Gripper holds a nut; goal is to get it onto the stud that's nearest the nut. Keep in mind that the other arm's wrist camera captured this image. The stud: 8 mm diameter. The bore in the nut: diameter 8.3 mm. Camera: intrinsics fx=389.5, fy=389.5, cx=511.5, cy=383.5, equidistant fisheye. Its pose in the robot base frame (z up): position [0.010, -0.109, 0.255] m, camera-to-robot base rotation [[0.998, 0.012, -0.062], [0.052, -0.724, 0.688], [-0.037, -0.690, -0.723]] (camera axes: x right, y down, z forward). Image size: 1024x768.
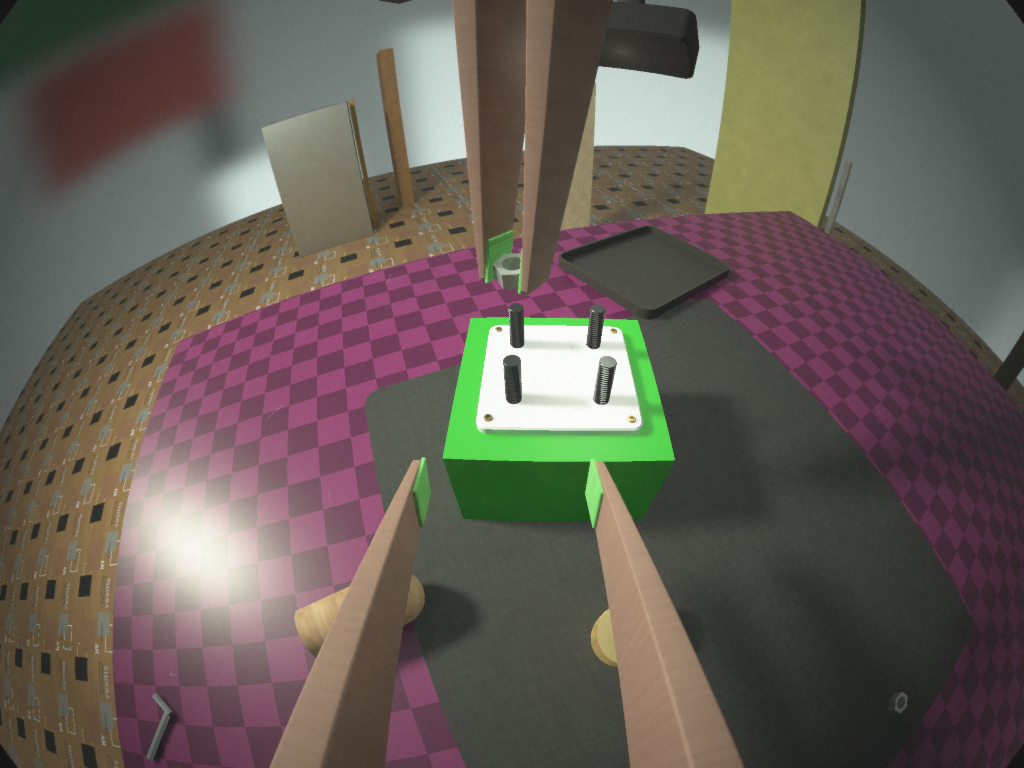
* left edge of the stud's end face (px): (503, 360)
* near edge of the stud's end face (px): (512, 366)
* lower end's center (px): (514, 278)
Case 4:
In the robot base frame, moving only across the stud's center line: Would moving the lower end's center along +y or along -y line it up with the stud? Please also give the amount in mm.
3 mm -y
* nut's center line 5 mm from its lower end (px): (513, 267)
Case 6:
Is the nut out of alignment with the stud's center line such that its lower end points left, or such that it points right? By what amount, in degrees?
3° right
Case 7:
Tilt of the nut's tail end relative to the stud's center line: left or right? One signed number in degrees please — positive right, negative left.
-3
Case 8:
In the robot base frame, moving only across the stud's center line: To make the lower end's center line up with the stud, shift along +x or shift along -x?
-x
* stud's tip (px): (511, 360)
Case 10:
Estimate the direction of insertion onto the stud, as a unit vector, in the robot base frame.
[0.00, 0.00, -1.00]
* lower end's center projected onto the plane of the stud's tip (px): (517, 355)
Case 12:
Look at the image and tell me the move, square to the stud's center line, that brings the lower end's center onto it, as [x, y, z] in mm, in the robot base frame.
[-2.2, -3.2, 0.0]
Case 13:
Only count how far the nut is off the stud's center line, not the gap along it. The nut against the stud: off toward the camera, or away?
away
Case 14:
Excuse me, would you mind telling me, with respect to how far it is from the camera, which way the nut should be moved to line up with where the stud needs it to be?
Nearer the camera
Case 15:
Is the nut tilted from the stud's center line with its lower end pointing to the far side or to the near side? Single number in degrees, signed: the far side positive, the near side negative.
+8
